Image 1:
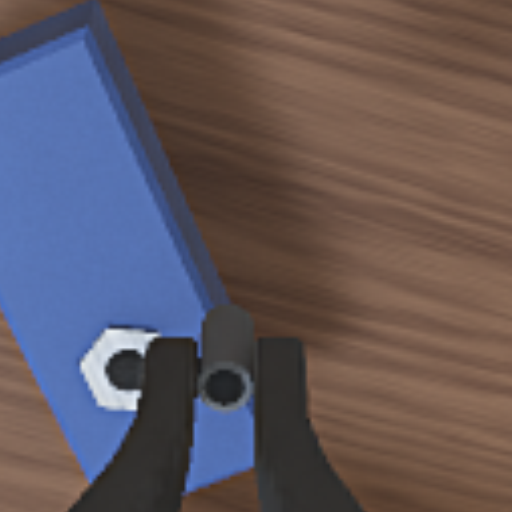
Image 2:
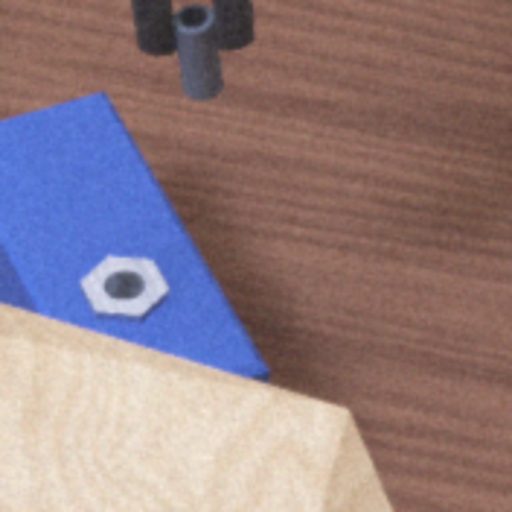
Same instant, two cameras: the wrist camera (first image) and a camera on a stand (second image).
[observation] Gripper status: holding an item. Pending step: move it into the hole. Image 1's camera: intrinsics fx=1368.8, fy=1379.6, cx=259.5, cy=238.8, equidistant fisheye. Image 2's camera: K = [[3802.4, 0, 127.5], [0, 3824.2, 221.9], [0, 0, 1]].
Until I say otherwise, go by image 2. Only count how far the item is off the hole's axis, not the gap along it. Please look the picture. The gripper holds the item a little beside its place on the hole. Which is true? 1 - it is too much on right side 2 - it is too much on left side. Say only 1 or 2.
1
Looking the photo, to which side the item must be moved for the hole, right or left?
Left
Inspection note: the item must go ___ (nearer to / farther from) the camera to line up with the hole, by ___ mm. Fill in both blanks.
Nearer to, 16.2 mm
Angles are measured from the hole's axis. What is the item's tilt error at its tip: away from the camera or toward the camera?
The tip is off by 4° away from the camera.
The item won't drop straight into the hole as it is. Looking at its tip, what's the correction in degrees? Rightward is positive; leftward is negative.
-4°
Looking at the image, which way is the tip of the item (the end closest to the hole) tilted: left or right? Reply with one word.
right
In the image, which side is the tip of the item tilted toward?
Right
